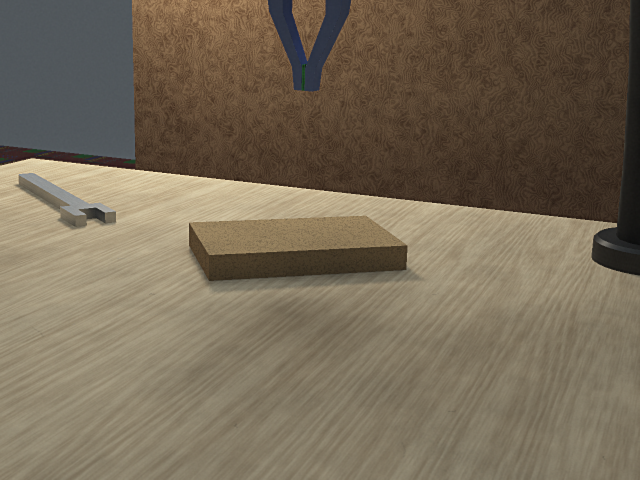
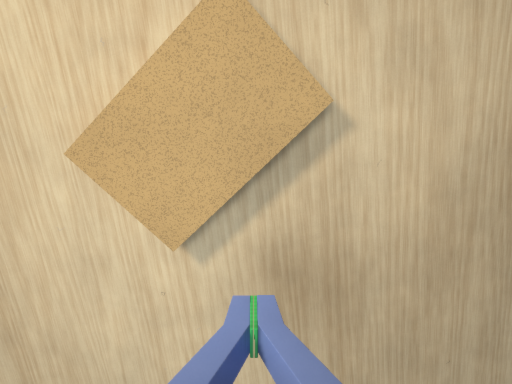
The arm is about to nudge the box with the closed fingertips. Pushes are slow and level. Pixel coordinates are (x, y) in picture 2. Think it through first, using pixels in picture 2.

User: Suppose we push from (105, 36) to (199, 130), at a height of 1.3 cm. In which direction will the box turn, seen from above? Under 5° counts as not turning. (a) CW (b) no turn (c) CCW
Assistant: Center of mass: (198, 126)
Looking along the push, its line passes 0.1 cm right of the center of mass.
That leaves almost no lever to turn it.
Answer: b
